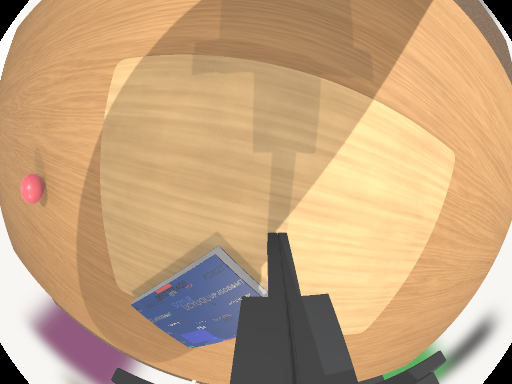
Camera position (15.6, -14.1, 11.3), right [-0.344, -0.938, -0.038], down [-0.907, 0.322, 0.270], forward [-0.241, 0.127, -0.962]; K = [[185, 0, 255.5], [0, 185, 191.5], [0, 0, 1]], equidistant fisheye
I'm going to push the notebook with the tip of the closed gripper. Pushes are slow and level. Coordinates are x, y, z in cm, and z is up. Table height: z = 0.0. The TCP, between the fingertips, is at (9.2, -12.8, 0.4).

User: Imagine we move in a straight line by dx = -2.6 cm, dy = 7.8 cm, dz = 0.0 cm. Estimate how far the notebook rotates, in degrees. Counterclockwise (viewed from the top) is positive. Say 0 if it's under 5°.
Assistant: 13
